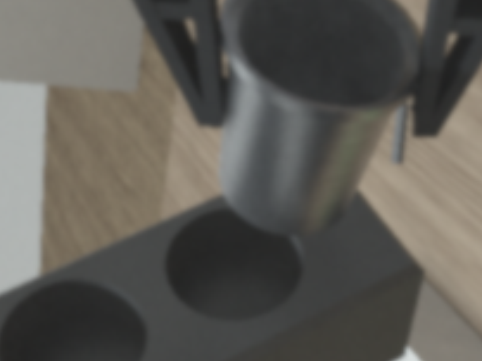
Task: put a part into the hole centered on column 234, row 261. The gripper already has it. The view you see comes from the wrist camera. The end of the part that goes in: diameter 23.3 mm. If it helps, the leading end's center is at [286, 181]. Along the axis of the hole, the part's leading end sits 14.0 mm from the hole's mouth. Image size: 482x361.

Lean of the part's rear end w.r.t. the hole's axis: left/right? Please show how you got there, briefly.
Leading end at [286, 181]
30 mm back along its center line: [323, 42]
If it were straight, that would be at [284, 38]
The difference has a component of 38.8 px right
At about 7.0 px/mm, that's 38.8 / 7.0 = 5.5 mm
Its rear end leans asin(5.5 / 30) = 11° that way, so its leading end points left
Answer: right
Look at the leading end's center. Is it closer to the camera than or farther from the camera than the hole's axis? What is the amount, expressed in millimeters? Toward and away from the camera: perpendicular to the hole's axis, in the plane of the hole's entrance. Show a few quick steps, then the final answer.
Leading end at [286, 181], hole at [234, 261]
Gap along the axis ≈ 14.0 mm
Pushed straight in, it lands at [286, 231]
Its miss has a component of 28.2 px farther from the camera
Scale that way ≈ 4.37 px/mm
Offset = 28.2 / 4.37 = 6.5 mm
Answer: farther, 6.5 mm
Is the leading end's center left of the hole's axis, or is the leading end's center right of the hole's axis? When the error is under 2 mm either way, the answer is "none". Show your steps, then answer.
Leading end at [286, 181], hole at [234, 261]
Gap along the axis ≈ 14.0 mm
Pushed straight in, it lands at [286, 231]
Its miss has a component of 53.7 px right
Scale that way ≈ 5.39 px/mm
Offset = 53.7 / 5.39 = 10.0 mm
Answer: right
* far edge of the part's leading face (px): [282, 130]
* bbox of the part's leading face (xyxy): [219, 130, 351, 236]
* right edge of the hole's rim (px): [303, 258]
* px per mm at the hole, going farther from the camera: 4.5
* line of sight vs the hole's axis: 36°
